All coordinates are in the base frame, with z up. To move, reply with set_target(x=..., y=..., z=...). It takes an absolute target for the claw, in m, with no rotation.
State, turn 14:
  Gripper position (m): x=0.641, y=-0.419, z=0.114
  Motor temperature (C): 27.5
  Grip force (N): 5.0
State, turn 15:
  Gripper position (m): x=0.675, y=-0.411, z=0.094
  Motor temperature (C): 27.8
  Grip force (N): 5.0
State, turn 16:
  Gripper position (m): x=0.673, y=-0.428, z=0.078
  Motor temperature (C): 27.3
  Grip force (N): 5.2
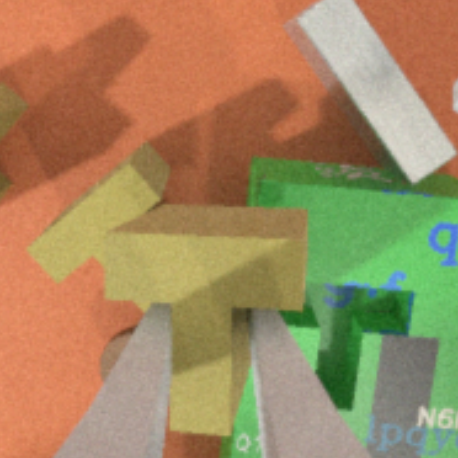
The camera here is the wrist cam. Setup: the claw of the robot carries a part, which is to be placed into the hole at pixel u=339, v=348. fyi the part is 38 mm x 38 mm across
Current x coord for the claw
0.673
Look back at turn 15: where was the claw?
x=0.675, y=-0.411, z=0.094
